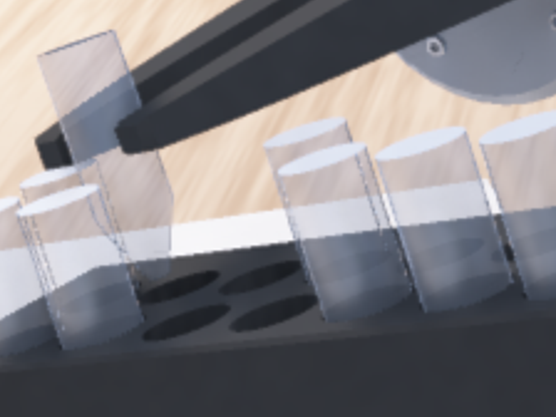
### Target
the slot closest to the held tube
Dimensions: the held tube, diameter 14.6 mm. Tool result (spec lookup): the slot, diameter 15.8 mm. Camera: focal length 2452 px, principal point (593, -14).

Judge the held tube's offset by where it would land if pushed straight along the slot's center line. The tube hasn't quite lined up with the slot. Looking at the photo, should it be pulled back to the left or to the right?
It should be pulled back to the right.
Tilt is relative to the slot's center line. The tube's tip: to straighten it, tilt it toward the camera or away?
Away, by 9°.
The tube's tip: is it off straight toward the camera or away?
Toward, by 9°.
